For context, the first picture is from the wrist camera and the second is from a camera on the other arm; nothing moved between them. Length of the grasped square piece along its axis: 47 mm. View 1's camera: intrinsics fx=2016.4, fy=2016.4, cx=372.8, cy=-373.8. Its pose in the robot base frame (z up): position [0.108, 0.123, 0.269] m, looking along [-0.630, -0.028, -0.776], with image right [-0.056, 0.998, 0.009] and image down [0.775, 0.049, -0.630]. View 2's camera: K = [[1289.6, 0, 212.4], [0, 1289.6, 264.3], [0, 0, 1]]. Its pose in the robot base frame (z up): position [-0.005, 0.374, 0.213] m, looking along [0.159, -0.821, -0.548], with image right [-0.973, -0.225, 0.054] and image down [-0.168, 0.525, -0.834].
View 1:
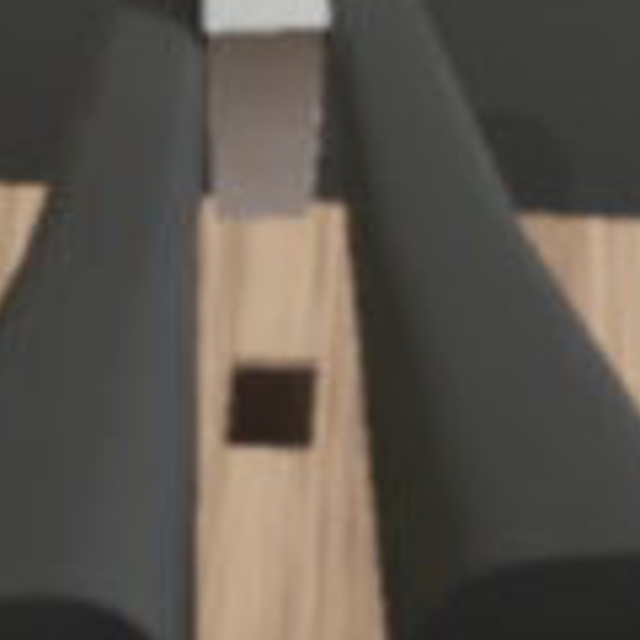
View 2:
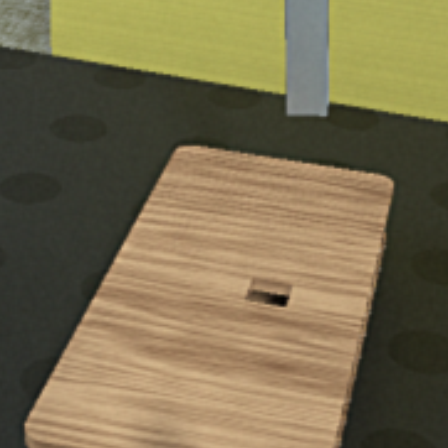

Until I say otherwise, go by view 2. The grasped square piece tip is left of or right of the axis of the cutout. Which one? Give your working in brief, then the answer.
Leading end at (307, 105), cutout at (269, 292)
Gap along the axis ≈ 52.7 mm
Pushed straight in, it lands at (287, 295)
Its miss has a component of 18.9 px right
Scale that way ≈ 4.0 px/mm
Offset = 18.9 / 4.0 = 4.7 mm
Final answer: right

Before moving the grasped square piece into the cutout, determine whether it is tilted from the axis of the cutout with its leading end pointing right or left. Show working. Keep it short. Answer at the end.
Leading end at (307, 105)
20 mm back along its center line: (307, 24)
If it were straight, that would be at (316, 23)
The difference has a component of 8.7 px left
At about 4.58 px/mm, that's 8.7 / 4.58 = 1.9 mm
Its upper end leans asin(1.9 / 20) = 5° that way, so its leading end points right
Final answer: right

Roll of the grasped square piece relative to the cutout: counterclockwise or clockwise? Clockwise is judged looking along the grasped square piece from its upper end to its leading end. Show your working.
Across its leading end, its midline runs from (287, 105) to (328, 105)
Matched to the cutout, that would run from (287, 104) to (328, 107)
So it's rolled about 7° counterclockwise
Final answer: counterclockwise
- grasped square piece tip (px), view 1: (260, 171)
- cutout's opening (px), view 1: (271, 402)
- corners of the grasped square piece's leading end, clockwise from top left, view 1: (210, 127), (306, 122), (311, 217), (213, 222)
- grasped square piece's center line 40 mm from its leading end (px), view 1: (263, 7)
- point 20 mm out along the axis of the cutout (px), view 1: (265, 340)
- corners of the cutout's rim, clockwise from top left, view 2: (252, 277), (293, 284), (286, 307), (244, 300)
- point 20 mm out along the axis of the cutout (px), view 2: (275, 224)
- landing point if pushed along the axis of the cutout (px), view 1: (275, 360)
